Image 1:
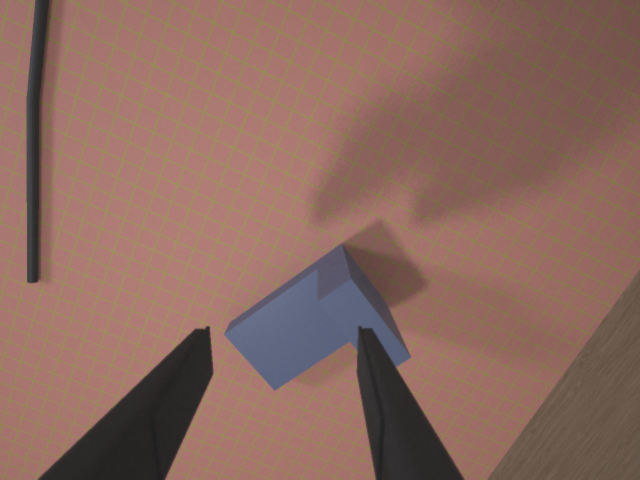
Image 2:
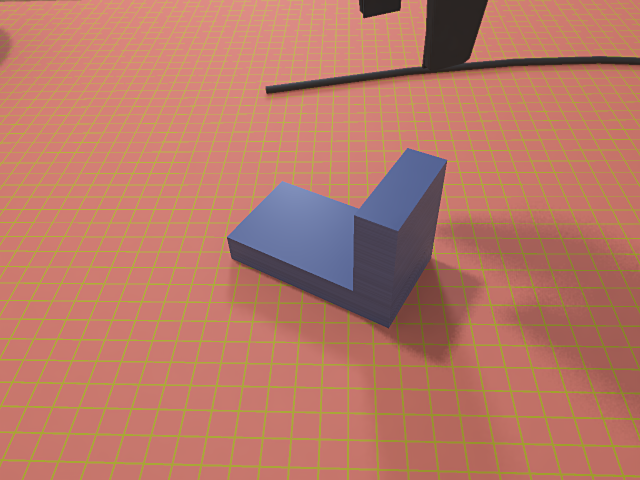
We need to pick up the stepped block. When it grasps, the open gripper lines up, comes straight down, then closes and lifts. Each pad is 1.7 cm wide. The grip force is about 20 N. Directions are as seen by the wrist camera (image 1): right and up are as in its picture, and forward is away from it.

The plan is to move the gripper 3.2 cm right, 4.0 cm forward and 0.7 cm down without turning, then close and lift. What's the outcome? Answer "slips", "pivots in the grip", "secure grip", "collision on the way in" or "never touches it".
never touches it

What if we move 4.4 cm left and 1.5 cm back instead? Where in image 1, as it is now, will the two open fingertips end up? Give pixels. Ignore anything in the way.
(35, 367) and (204, 366)

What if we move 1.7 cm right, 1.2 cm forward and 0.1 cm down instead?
(270, 341) and (401, 341)

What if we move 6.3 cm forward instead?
(250, 310) and (343, 310)
